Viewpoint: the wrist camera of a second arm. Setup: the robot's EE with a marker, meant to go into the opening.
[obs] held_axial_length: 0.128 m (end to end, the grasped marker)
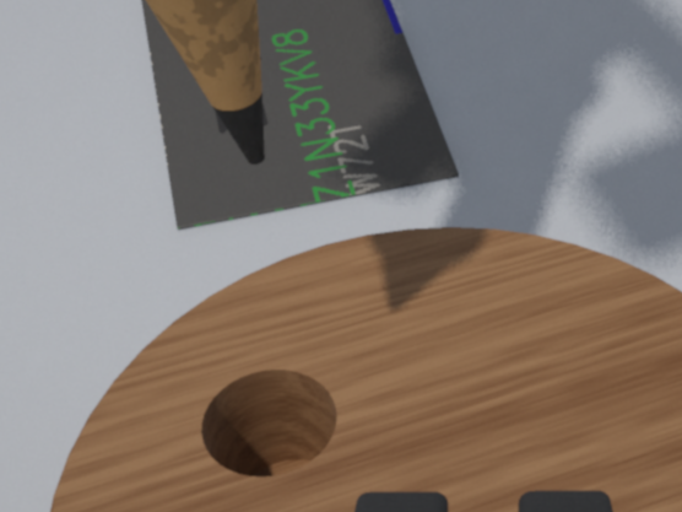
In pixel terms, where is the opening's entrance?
[269, 421]

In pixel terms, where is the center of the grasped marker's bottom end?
[256, 159]

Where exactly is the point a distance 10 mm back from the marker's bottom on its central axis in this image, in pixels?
[229, 73]

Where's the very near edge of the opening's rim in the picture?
[281, 474]

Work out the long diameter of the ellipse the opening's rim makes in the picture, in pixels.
137

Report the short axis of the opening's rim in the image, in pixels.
105

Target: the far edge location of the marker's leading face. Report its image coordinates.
[255, 154]

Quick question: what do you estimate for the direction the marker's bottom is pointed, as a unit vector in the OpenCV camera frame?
[0.10, 0.60, 0.80]

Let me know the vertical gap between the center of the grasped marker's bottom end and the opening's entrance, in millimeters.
44.4

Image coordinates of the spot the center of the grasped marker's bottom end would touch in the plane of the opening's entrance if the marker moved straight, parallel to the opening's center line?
[314, 425]

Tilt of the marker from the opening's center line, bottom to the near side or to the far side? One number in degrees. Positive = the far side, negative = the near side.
-2

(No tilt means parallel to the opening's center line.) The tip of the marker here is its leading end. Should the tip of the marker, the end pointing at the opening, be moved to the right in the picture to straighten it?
No

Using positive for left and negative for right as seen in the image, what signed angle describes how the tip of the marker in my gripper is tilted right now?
-5°

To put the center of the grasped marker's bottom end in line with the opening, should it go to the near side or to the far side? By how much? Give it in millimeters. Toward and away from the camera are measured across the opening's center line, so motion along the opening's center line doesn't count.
2.4 mm to the far side

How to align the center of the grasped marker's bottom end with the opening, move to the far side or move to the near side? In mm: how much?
2.4 mm to the far side
